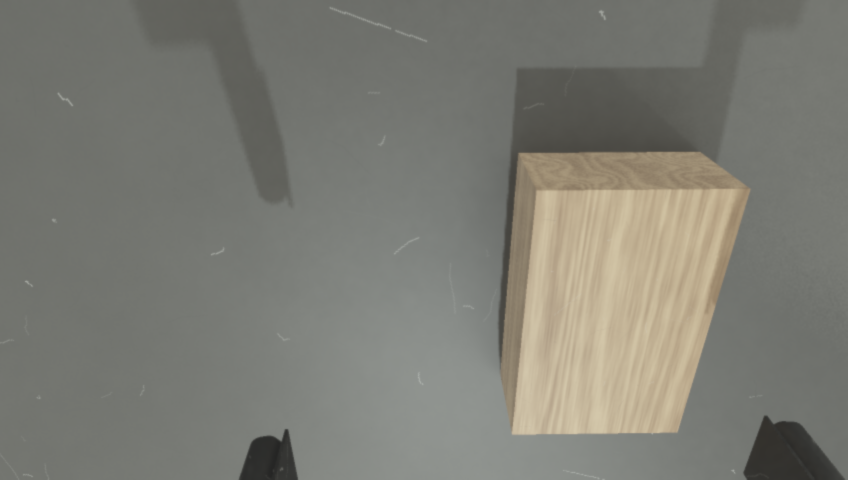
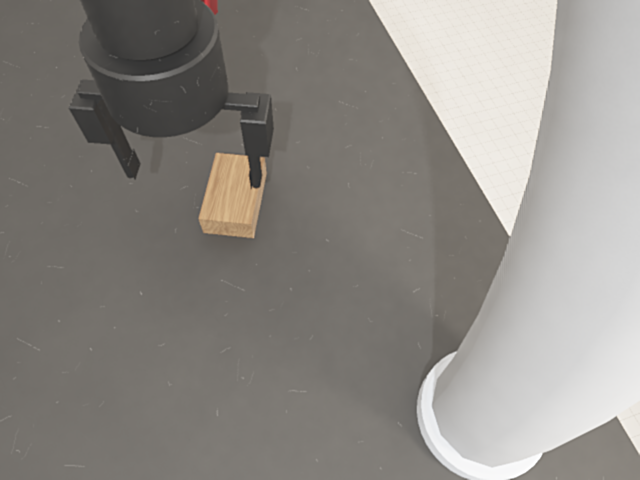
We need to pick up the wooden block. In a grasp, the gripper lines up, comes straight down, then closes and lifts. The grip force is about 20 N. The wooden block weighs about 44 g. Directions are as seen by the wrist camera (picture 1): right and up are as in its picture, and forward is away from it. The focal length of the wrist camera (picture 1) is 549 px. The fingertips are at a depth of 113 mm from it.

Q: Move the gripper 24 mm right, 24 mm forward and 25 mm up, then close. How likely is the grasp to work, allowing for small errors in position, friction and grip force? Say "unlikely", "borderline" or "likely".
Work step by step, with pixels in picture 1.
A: Open fingertips: (412, 320) and (789, 310)
Their height above the table: 17 mm
Way in: clear.
The fingers overlap it by 6 mm from their tips.
Width at the pads: 44 mm
Once gripped, the pads press on it head-on.
Weight: about 44 g
Center of mass: (601, 299), 1 mm horizontally from the middle of where it's gripped
The pads can hold that.
Answer: likely
